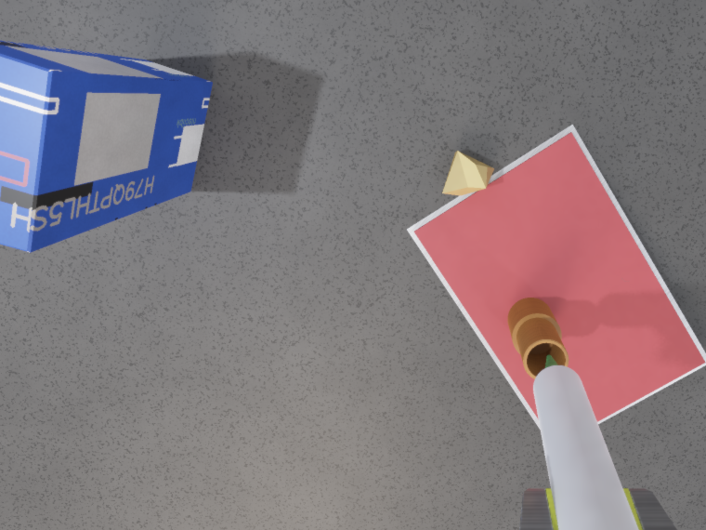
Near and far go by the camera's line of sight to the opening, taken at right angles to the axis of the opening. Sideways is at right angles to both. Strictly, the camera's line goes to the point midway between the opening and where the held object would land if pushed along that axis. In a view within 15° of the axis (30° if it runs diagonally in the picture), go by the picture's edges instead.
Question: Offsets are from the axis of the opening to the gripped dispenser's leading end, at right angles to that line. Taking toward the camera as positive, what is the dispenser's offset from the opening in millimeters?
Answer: 3.3 mm
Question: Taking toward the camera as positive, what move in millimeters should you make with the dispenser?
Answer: -3.3 mm
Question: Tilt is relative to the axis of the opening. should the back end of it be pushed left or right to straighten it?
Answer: right
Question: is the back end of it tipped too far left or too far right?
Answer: left
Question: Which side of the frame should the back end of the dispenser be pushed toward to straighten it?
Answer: Right
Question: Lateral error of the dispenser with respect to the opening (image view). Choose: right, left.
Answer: Right
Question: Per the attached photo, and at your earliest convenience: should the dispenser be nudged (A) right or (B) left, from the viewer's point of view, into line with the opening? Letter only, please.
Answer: B
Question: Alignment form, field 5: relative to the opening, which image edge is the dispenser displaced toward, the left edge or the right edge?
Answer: Right edge
